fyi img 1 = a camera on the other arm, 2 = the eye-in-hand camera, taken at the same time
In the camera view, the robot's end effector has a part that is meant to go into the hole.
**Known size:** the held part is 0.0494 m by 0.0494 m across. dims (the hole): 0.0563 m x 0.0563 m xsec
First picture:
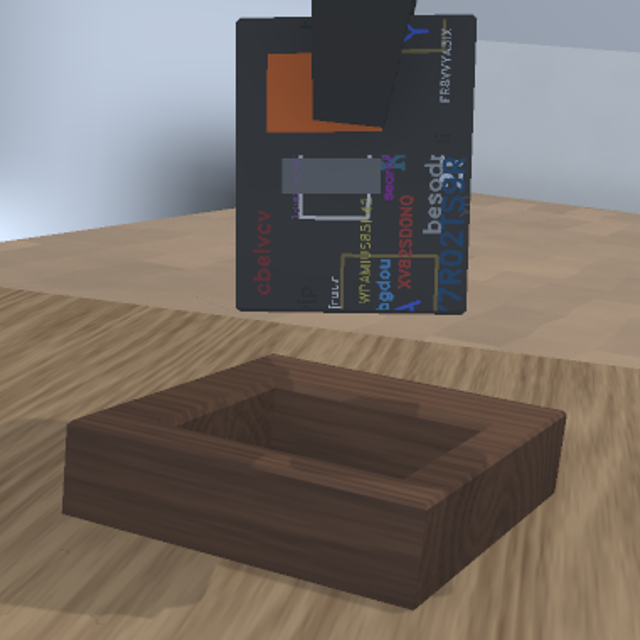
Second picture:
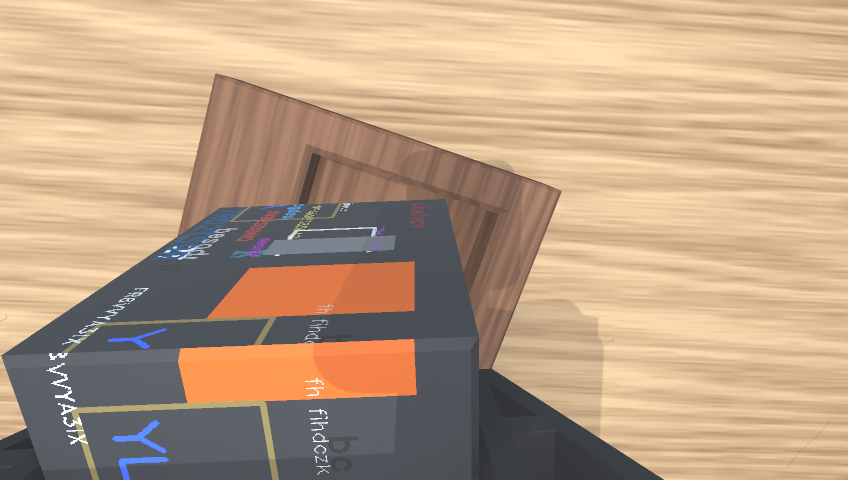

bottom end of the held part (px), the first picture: (354, 298)
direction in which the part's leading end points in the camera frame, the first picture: [0.01, 0.97, 0.23]
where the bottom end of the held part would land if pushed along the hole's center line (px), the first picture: (341, 416)

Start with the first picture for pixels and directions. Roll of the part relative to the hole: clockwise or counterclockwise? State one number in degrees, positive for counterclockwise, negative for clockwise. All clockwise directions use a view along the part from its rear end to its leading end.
21
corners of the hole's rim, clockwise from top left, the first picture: (164, 421), (276, 380), (484, 423), (397, 475)

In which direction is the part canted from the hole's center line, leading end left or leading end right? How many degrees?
5 degrees right

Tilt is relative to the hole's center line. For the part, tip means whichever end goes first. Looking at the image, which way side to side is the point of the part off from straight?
Right

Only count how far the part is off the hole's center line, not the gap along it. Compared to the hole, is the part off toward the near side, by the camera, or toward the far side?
Toward the far side, 6.7 mm.

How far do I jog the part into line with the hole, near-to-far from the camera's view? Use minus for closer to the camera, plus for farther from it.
-6.7 mm
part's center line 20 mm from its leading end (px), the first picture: (356, 211)
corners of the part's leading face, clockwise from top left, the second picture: (226, 210), (441, 202), (446, 385), (257, 392)
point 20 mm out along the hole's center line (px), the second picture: (374, 299)
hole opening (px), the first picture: (330, 422)
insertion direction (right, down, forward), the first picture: [-0.08, 0.96, 0.27]
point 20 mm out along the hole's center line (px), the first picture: (339, 338)
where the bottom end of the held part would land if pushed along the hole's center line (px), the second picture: (354, 269)

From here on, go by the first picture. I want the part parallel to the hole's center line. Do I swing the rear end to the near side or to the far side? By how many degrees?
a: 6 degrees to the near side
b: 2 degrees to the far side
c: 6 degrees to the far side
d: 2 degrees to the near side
d
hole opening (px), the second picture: (378, 275)
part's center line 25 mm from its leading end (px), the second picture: (325, 362)
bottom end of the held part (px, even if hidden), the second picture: (343, 303)
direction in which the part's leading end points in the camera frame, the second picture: [-0.02, -0.32, 0.95]

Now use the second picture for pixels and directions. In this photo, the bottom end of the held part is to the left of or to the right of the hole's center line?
left

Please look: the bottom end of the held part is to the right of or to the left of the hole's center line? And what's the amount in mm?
7.1 mm left
